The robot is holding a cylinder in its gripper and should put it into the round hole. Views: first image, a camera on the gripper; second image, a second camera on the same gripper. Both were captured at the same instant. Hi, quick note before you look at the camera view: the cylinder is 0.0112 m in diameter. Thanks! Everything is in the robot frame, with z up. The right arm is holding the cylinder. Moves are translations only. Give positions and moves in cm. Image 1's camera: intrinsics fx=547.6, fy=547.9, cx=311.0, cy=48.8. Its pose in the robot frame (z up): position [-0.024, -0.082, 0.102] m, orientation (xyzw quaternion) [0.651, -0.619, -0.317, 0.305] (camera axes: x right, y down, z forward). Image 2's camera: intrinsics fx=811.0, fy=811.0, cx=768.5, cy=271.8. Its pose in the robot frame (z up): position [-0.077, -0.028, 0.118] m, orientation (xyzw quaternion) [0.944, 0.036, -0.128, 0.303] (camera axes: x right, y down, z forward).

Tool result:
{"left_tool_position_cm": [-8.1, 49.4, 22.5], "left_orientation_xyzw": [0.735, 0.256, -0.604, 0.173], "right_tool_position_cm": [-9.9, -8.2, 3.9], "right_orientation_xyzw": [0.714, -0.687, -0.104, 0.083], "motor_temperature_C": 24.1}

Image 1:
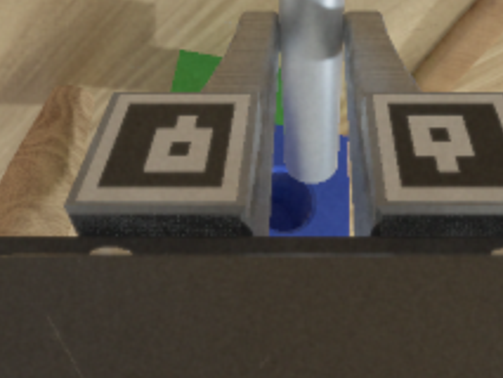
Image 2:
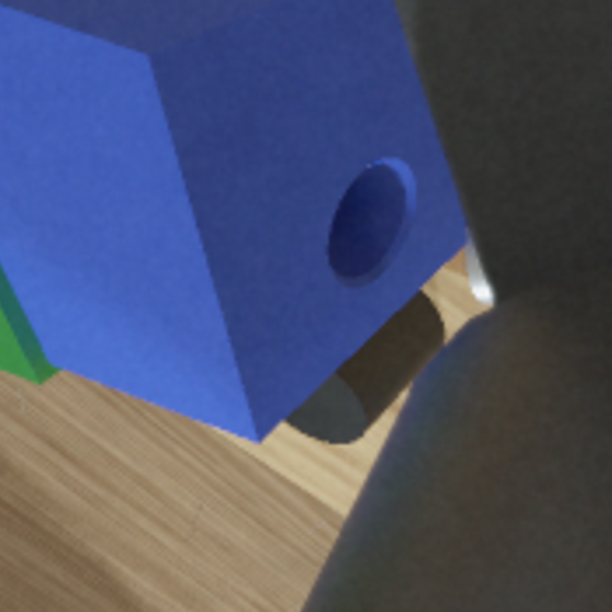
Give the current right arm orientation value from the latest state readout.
[0.714, -0.687, -0.104, 0.083]

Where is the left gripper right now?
[-8.1, 49.4, 22.5]
